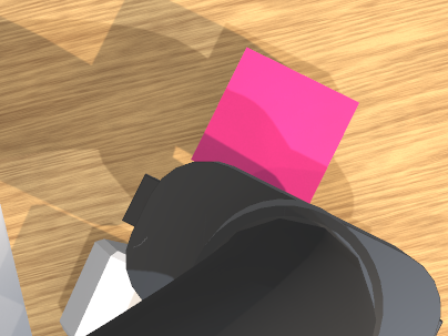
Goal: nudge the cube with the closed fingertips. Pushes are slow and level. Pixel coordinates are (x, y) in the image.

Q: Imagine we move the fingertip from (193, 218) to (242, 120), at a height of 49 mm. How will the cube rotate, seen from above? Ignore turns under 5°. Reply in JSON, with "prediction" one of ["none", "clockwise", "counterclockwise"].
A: {"prediction": "clockwise"}
